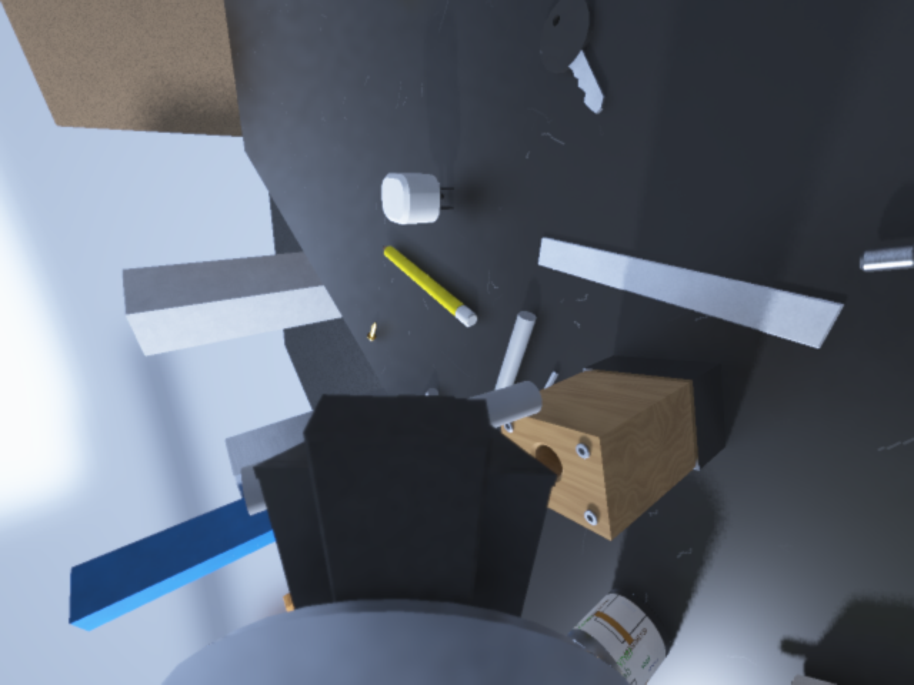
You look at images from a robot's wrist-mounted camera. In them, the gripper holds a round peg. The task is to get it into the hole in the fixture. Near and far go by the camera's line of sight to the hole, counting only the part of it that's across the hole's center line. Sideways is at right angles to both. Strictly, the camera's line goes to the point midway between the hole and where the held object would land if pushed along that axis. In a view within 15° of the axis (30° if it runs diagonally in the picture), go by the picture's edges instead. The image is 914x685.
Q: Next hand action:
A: Swing the round peg's tail end 5 degrees down in the image and 4 degrees toward the camera, pivoting on its leading end. Shift the round peg 20.7 mm down in the image and 12.9 mm away from the camera. Then push it straight in.
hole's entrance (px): [546, 462]
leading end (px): [530, 396]
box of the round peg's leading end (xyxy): [519, 380, 542, 412]
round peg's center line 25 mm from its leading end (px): [465, 418]
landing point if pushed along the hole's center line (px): [536, 394]
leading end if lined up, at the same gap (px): [540, 465]
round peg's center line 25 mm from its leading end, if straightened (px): [470, 423]
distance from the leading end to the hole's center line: 24.4 mm
